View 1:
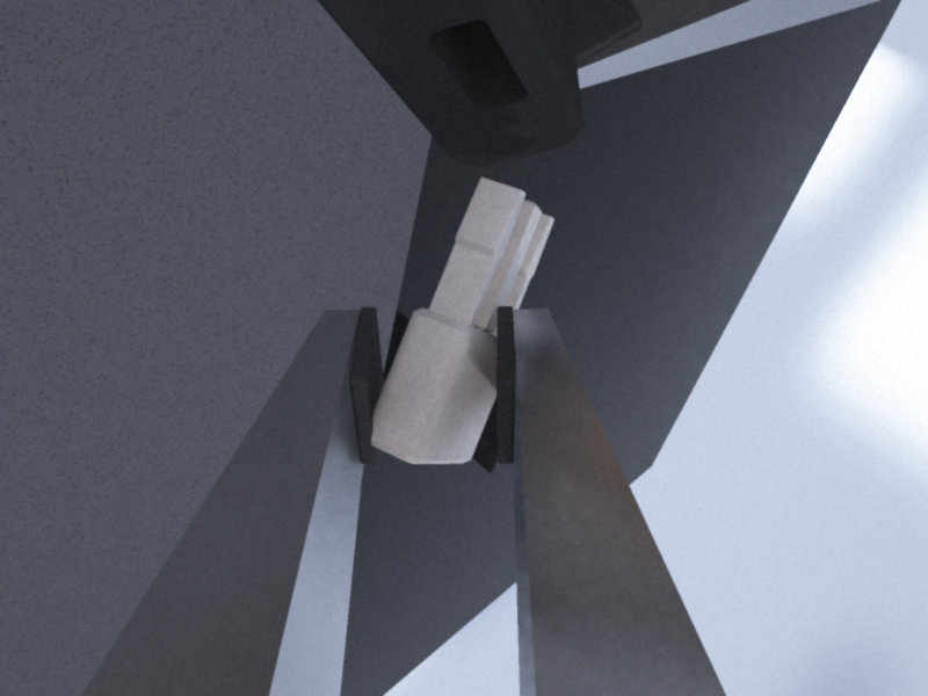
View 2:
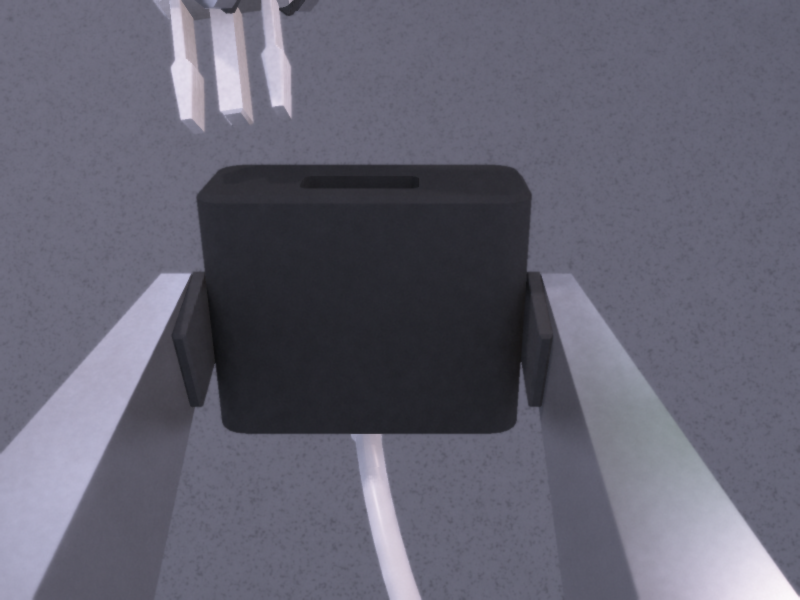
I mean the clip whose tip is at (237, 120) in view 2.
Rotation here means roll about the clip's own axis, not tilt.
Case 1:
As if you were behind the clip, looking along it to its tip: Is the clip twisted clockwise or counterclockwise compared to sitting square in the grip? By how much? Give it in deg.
22° counterclockwise
